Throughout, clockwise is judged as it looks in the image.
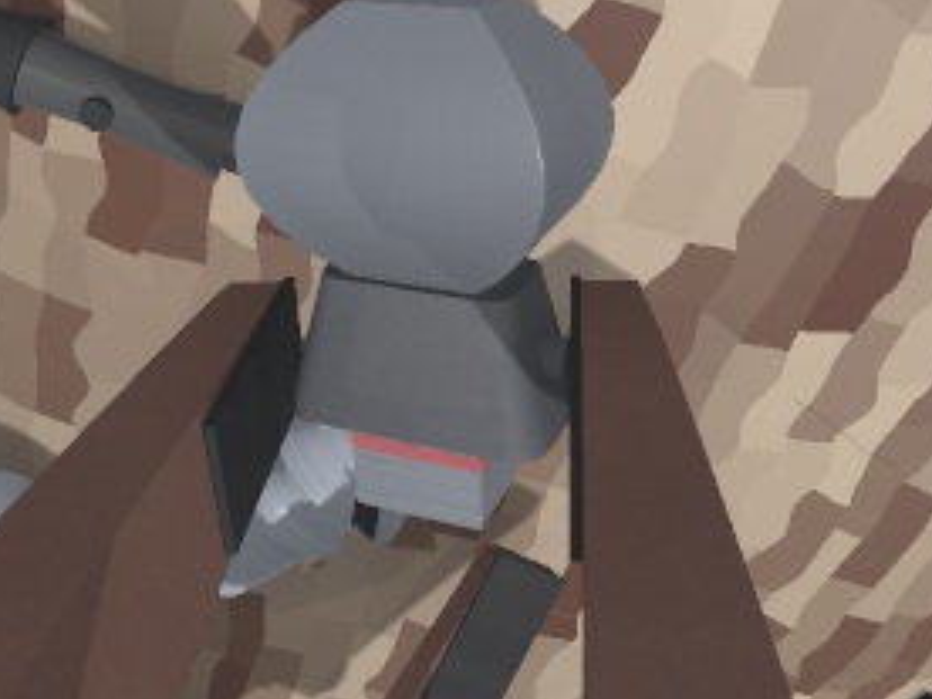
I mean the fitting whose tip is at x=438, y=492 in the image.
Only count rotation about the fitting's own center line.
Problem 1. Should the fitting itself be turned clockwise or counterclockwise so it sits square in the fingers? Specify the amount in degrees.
17° counterclockwise
